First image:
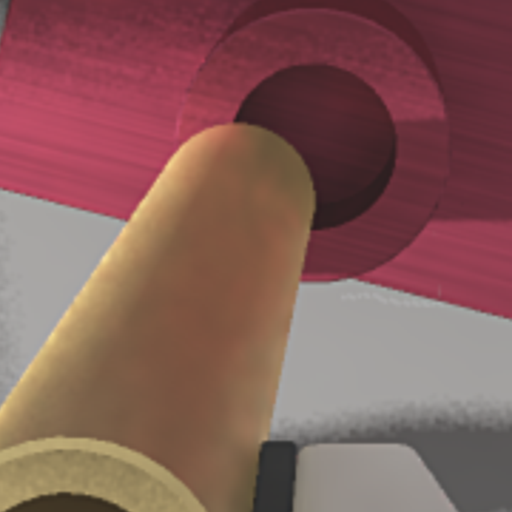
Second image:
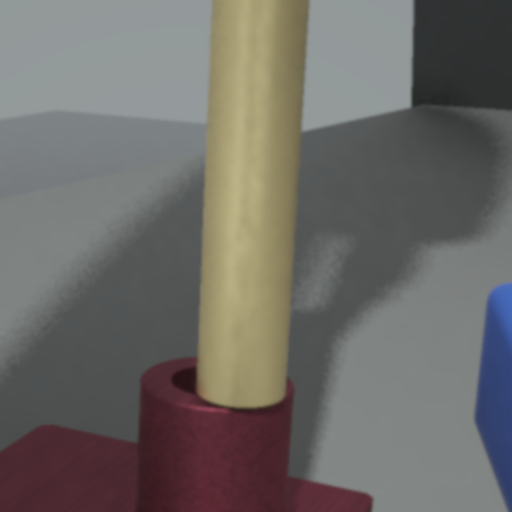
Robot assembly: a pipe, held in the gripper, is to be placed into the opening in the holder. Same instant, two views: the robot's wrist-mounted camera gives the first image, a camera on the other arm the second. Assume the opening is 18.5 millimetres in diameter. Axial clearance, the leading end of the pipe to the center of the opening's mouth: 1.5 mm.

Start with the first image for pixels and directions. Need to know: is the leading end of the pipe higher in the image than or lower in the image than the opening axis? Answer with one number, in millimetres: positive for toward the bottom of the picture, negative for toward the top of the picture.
5.7
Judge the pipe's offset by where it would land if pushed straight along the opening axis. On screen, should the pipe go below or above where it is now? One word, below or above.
above
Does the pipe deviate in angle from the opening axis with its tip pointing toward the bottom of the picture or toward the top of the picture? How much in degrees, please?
Down, 1°
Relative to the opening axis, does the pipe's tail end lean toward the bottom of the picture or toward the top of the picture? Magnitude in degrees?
Up, 1°
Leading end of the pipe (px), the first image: [236, 200]
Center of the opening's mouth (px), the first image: [313, 146]
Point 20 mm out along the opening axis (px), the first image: [307, 175]
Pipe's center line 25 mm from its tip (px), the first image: [220, 240]
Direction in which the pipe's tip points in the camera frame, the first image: [0.01, -0.05, 1.00]
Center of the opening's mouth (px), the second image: [217, 381]
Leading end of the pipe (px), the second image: [240, 391]
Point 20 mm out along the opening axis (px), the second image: [222, 284]
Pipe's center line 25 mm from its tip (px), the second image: [247, 265]
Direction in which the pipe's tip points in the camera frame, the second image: [-0.03, 0.94, 0.33]
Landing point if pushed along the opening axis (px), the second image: [240, 398]
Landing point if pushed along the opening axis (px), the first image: [237, 198]
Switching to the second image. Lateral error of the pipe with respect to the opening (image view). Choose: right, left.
Right
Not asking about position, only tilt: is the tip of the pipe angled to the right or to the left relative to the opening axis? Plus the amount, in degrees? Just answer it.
Right, 1°
